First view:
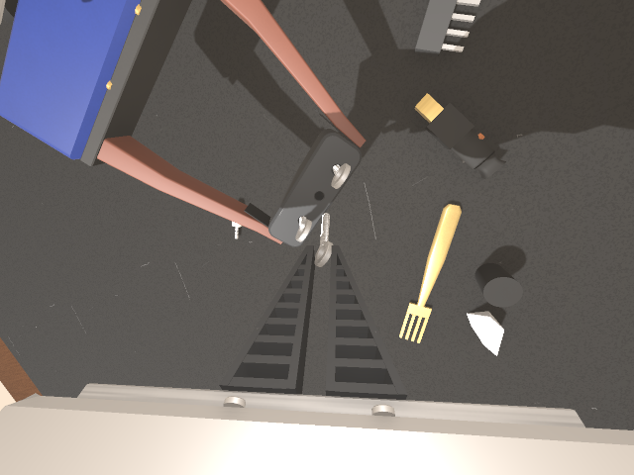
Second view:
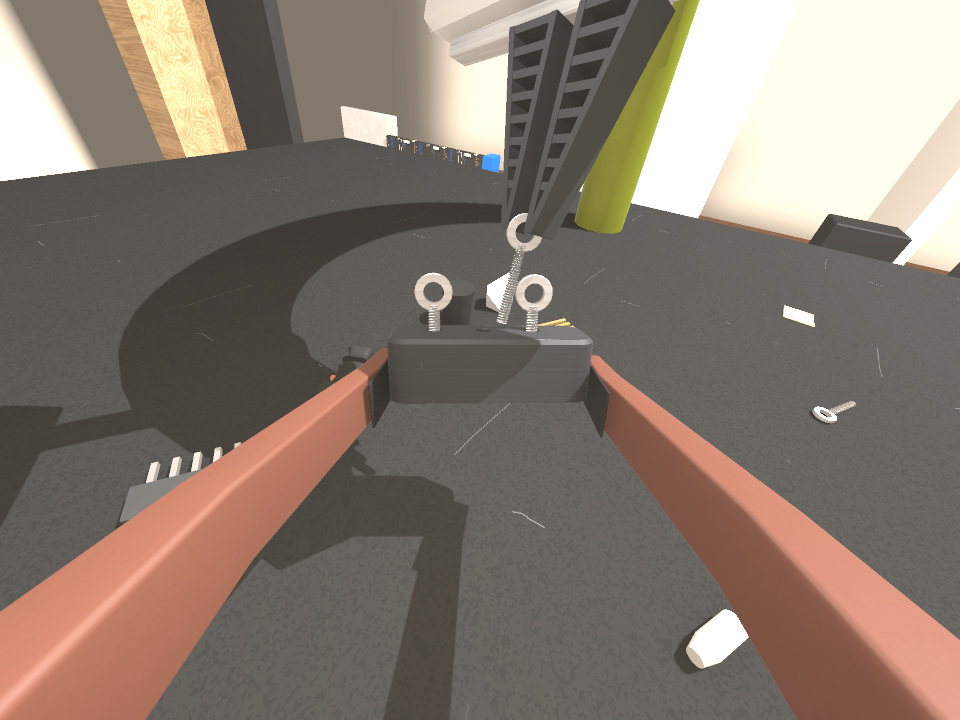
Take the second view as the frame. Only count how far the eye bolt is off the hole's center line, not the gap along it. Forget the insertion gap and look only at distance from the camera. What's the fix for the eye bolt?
Move it toward the camera.
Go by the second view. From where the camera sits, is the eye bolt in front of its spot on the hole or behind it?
behind
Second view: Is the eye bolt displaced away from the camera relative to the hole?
Yes
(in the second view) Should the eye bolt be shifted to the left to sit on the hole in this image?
Yes
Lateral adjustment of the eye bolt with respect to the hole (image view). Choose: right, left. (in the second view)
Left
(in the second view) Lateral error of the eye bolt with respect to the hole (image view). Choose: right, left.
Right
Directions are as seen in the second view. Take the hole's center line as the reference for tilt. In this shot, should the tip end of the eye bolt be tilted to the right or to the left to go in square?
It should be tilted to the right.
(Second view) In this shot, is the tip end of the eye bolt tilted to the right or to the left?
It's tilted to the left.
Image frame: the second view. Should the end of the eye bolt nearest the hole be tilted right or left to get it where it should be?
right
